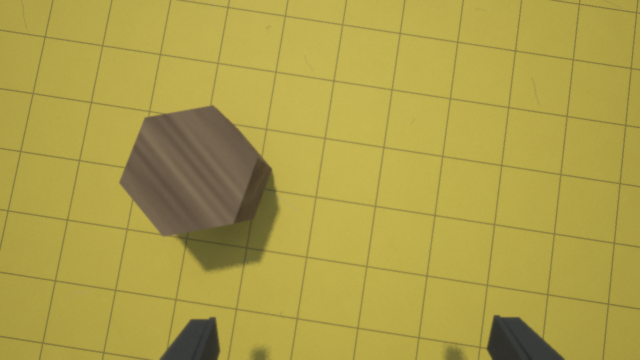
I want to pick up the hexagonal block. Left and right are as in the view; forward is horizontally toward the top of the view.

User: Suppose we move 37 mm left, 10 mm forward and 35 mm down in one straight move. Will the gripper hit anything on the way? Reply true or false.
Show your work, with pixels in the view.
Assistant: Path of the gripper's tip: [354, 332] to [248, 274]
Height above the table: 62 mm to 27 mm
Nothing is in the way.
Answer: false
